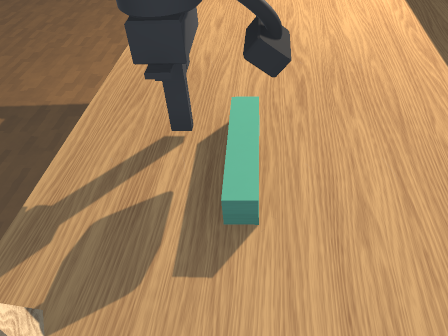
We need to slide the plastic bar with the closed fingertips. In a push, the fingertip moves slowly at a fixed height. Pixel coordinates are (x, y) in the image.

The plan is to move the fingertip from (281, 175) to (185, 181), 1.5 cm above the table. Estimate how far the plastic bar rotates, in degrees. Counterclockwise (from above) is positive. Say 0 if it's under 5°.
-47

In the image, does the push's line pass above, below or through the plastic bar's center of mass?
Below it

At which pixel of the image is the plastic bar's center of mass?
(243, 152)

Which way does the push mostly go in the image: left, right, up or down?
left
